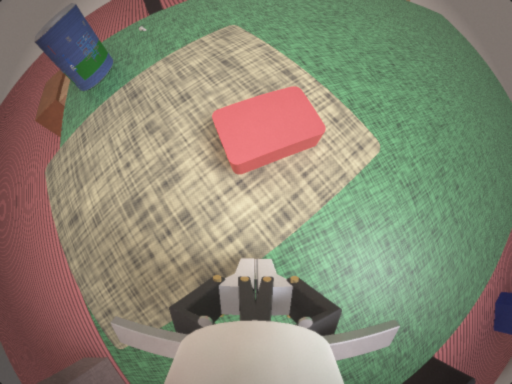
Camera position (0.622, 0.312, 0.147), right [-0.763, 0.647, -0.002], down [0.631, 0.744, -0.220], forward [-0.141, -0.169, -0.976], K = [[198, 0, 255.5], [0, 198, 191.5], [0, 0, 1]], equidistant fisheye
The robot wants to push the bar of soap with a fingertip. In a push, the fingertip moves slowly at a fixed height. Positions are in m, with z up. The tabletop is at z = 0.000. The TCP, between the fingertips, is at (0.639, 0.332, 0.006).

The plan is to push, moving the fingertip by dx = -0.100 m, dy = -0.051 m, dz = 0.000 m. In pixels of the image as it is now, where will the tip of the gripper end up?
(308, 137)

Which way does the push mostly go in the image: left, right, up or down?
up

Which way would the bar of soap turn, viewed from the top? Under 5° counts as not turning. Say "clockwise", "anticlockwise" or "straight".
anticlockwise
